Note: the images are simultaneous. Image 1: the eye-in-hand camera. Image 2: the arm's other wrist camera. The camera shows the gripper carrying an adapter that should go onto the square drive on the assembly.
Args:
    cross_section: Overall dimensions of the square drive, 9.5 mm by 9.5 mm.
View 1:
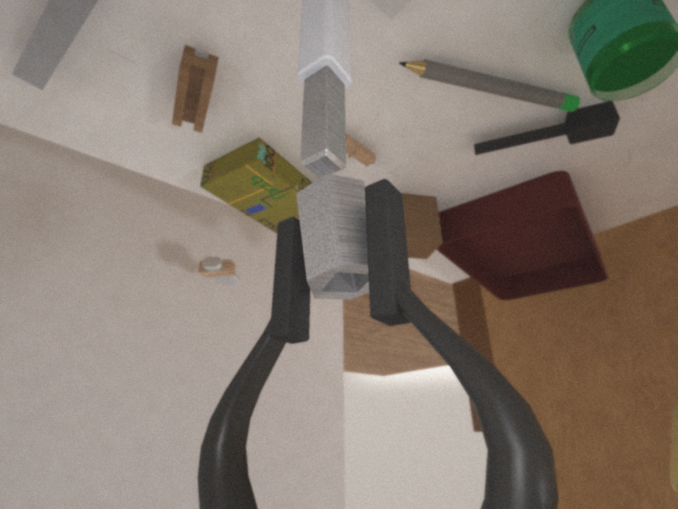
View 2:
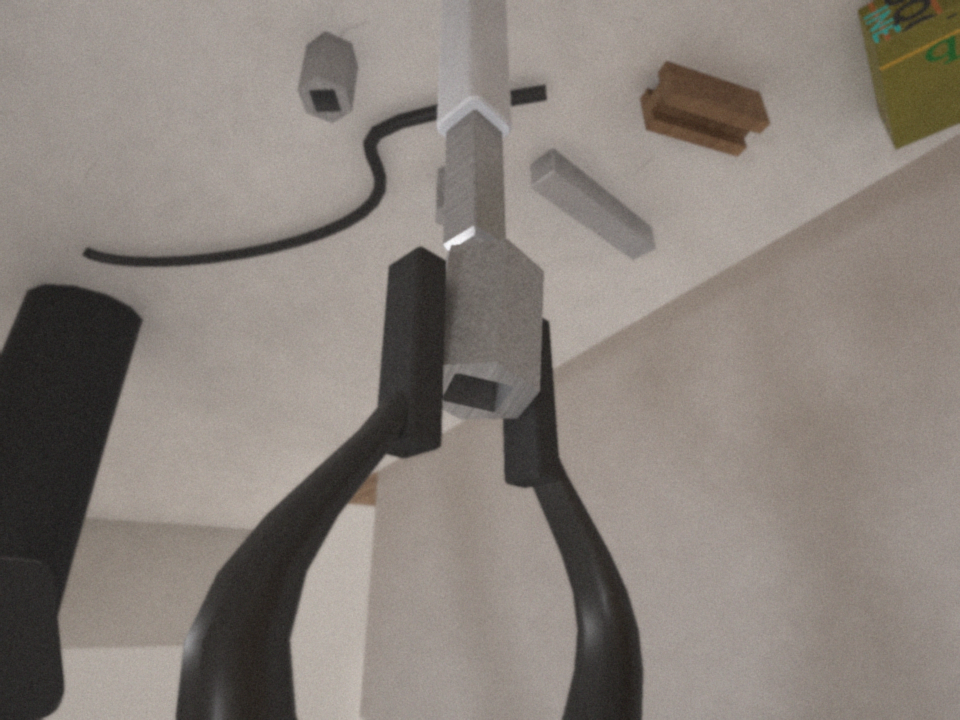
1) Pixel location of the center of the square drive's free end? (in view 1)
(323, 167)
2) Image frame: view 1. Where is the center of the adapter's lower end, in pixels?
(332, 198)
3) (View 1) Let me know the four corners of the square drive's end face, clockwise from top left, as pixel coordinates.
(303, 165), (326, 154), (343, 169), (320, 179)
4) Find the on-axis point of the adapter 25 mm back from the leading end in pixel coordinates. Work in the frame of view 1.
(346, 278)
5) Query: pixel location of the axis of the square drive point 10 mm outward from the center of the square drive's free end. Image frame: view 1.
(322, 198)
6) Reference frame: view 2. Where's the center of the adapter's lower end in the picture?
(489, 274)
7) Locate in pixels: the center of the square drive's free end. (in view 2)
(474, 250)
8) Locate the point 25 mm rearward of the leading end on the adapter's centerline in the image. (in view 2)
(477, 387)
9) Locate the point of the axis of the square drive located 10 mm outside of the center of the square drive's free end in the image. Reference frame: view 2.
(474, 292)
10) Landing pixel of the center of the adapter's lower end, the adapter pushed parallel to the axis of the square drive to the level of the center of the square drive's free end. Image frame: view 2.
(489, 241)
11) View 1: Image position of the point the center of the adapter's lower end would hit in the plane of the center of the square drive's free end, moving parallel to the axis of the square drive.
(332, 175)
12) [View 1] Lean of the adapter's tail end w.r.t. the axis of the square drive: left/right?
Right
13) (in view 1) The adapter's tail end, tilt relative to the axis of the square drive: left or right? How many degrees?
Right, 8 degrees
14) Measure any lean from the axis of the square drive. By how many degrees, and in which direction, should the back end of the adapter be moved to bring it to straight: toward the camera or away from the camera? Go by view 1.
5°, away from the camera
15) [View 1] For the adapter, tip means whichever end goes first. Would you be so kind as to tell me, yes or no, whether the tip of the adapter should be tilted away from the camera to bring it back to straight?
No
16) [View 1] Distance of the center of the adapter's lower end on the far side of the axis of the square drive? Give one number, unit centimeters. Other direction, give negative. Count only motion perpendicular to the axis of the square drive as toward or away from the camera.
0.32
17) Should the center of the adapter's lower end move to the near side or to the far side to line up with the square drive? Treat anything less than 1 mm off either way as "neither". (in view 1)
Near side
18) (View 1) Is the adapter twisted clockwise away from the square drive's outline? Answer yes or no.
No
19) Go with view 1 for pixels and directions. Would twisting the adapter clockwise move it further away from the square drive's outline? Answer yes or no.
No
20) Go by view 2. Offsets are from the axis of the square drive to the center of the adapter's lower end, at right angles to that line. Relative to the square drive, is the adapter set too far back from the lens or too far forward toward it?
Too far forward toward the lens, 2.8 mm.
